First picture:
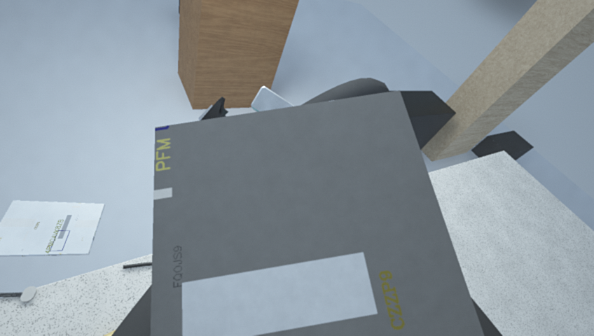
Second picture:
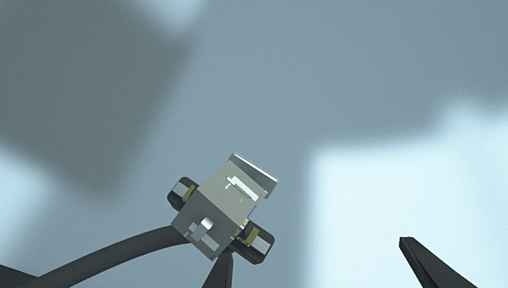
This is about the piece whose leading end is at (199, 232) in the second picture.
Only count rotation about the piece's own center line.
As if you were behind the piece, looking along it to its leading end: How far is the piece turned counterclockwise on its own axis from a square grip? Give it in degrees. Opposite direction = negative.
9
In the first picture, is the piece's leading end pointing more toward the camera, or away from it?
Away
